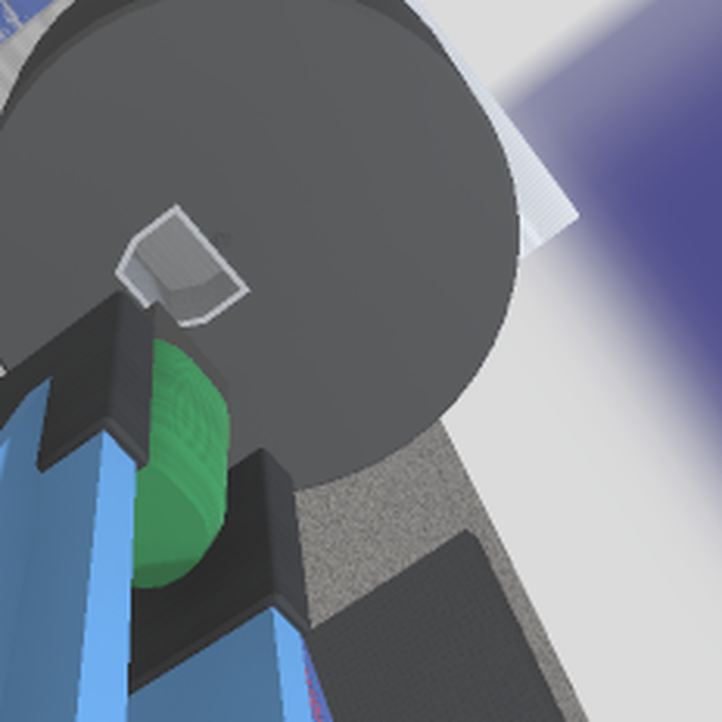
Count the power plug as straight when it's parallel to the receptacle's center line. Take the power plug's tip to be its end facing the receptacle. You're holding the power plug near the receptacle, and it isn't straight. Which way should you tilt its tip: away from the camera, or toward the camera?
toward

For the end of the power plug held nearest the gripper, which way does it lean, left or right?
left

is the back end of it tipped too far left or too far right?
left

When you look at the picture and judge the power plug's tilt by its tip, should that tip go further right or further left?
The tip should go further left.

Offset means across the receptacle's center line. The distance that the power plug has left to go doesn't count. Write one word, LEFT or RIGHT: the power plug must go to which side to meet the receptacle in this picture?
RIGHT

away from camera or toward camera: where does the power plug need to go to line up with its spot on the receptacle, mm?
toward camera, 1 mm

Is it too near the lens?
No

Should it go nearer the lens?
Yes
